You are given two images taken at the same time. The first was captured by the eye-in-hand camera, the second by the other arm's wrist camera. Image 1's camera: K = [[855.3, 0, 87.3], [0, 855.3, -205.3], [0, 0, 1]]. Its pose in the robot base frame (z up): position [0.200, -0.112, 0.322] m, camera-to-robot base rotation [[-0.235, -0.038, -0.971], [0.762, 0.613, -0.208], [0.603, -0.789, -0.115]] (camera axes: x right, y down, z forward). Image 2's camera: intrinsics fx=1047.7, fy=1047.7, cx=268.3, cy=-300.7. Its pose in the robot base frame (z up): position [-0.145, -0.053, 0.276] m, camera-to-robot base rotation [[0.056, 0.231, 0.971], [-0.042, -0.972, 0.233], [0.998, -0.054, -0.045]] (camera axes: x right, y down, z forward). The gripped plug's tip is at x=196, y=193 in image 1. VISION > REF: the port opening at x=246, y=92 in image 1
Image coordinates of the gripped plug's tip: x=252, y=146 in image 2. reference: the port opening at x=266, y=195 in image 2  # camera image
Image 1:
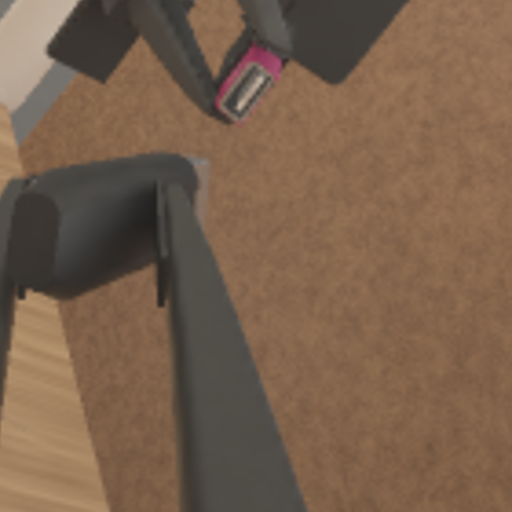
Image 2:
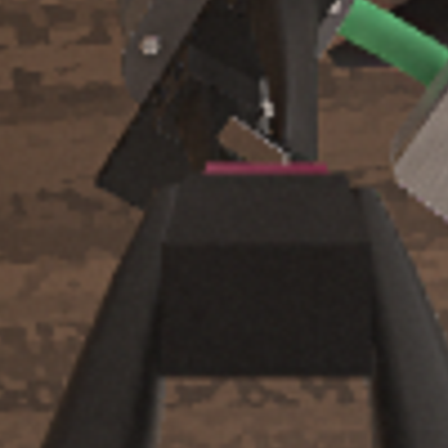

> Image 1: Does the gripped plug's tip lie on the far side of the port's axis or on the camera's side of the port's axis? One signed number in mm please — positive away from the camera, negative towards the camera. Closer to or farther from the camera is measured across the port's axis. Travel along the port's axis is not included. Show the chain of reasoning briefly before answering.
Leading end at x=196, y=193, port at x=246, y=92
Gap along the axis ≈ 52.3 mm
Pushed straight in, it lands at x=229, y=91
Its miss has a component of 5.3 px away from the camera
Scale that way ≈ 4.19 px/mm
Offset = 5.3 / 4.19 = 1.3 mm
=> +1.3

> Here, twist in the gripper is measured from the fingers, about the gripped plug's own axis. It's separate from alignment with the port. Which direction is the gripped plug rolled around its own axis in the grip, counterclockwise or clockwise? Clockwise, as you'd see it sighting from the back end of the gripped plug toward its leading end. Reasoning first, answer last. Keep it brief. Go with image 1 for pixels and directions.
Across its leading end, its midline runs from x=192, y=230 to x=199, y=157
Square in the fingers, that would run from x=195, y=231 to x=196, y=156
So it's rolled about 7° clockwise
=> clockwise

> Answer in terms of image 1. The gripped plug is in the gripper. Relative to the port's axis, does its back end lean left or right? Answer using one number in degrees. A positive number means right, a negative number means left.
-18

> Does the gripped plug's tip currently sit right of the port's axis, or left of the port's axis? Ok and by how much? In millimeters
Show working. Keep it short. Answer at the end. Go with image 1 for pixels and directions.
Leading end at x=196, y=193, port at x=246, y=92
Gap along the axis ≈ 52.3 mm
Pushed straight in, it lands at x=229, y=91
Its miss has a component of 17.0 px left
Scale that way ≈ 4.46 px/mm
Offset = 17.0 / 4.46 = 3.8 mm
=> 3.8 mm left

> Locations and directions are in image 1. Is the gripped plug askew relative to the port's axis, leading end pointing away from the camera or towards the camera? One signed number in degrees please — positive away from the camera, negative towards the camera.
+13

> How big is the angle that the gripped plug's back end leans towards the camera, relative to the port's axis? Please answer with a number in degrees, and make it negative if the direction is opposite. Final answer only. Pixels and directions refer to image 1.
+13

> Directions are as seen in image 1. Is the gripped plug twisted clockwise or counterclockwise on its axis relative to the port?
counterclockwise
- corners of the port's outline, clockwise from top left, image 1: x=253, y=64, x=271, y=78, x=239, y=119, x=221, y=105
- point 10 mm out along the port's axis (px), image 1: x=242, y=107
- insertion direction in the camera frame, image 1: [0.27, -0.01, 0.96]
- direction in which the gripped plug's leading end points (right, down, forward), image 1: [0.48, 0.28, 0.83]
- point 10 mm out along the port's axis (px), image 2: x=266, y=178
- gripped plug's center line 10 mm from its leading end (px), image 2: x=258, y=159
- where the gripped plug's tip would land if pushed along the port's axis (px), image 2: x=246, y=223

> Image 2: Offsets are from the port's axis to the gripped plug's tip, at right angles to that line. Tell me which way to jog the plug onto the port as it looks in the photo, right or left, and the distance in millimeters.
Right, 2.5 millimeters

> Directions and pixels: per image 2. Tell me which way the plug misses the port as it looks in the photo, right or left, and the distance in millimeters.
Left, 2.5 millimeters
